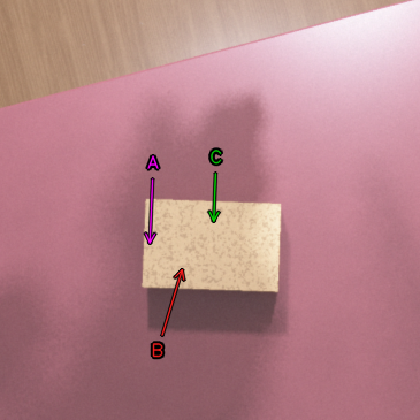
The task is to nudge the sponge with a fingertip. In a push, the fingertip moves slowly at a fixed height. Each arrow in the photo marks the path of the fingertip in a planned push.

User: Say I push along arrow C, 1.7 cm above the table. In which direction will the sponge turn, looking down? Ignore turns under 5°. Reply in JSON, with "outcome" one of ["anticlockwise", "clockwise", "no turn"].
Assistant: {"outcome": "no turn"}
